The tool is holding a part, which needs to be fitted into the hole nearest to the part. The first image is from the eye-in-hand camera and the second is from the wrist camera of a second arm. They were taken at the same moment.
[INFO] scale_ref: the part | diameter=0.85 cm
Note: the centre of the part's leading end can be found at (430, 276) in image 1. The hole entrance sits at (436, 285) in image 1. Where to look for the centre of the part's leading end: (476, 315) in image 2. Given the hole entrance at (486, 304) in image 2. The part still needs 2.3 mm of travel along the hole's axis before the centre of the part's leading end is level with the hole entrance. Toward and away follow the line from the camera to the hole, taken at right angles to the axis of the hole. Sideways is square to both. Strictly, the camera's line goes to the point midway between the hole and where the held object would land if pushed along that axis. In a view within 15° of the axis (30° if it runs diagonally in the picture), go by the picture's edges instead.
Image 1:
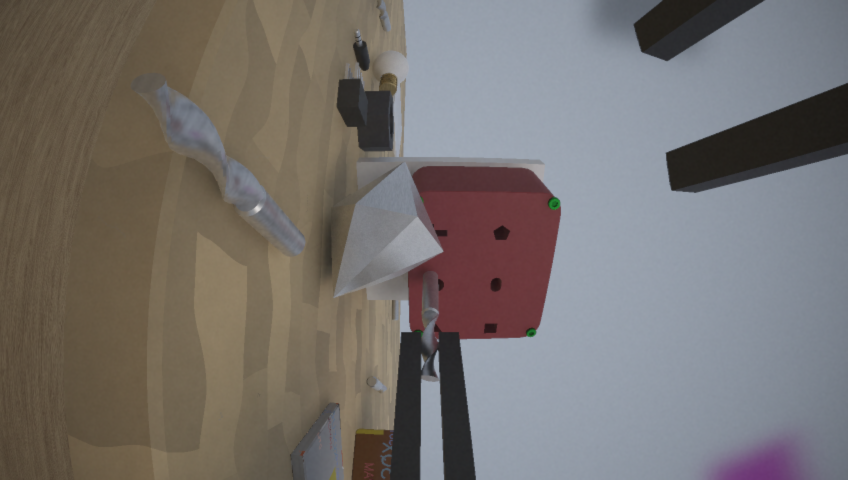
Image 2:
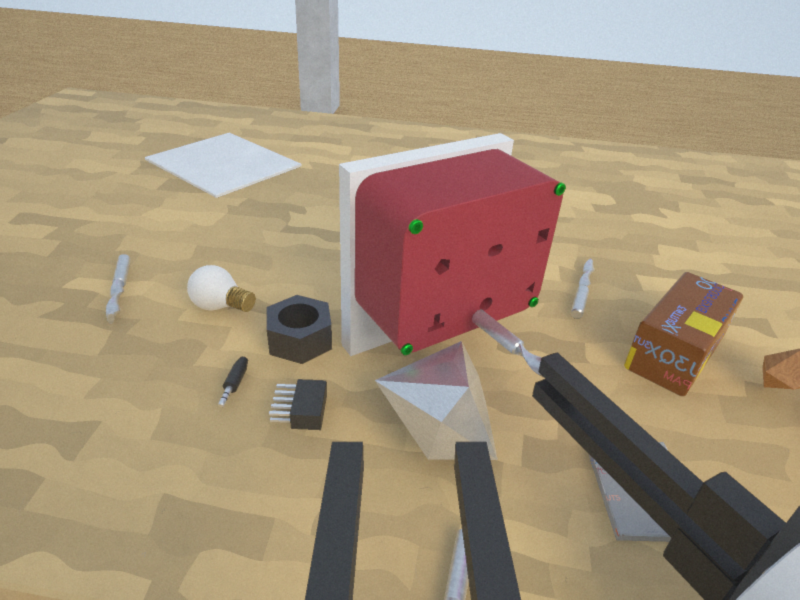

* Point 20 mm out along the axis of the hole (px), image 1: (437, 305)
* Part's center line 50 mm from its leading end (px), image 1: (429, 340)
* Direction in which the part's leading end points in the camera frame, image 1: [0.02, -0.52, 0.86]
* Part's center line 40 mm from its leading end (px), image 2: (529, 357)
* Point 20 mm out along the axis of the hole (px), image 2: (509, 324)
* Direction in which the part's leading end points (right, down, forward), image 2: [-0.58, -0.51, 0.63]
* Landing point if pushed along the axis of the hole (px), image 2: (474, 313)
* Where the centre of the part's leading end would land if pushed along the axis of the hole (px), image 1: (430, 273)
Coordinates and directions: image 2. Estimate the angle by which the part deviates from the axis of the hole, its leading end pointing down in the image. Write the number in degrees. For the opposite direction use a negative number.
3
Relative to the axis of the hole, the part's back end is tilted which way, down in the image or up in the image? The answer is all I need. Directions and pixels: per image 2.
Up
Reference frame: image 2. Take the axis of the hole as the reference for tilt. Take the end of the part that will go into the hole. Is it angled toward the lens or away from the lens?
Toward the lens
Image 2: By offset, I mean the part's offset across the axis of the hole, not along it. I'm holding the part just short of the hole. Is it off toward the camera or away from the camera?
It's off toward the camera.
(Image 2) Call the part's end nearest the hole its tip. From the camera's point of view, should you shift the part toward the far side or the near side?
The far side
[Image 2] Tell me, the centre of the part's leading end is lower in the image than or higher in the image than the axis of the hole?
Lower
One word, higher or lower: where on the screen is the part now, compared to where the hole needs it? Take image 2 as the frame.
lower
